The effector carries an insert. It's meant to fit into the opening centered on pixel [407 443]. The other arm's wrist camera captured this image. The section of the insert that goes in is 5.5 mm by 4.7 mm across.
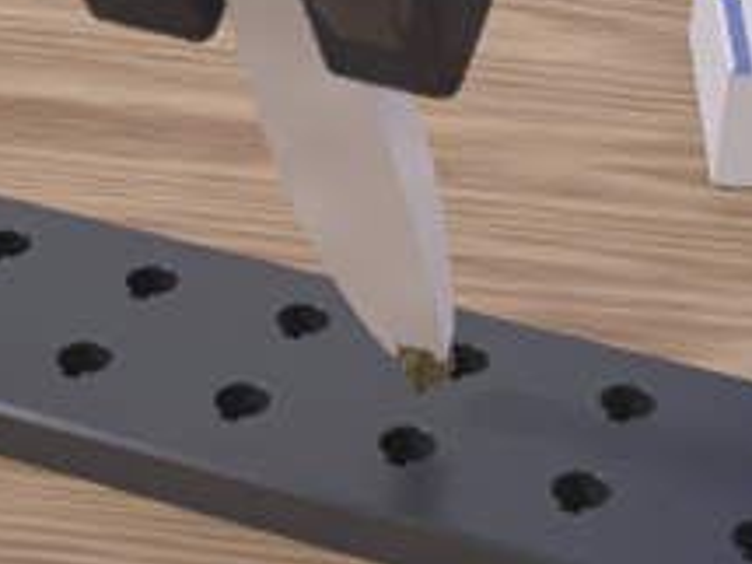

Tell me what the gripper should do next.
Swing the insert's tail end 9° to the right and 32° further from the camera, pivoting on its lower end. Turn it 7° clockwise, as seen from its tail end. Move the insert 1.7 mm to the left and 5.0 mm nearer to the camera. Then slide it straight in.
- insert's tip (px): (429, 363)
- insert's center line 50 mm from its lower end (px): (328, 89)
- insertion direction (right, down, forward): [-0.01, 0.71, 0.70]
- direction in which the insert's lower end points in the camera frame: [0.18, 0.24, 0.95]
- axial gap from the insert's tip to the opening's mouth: 5.6 mm
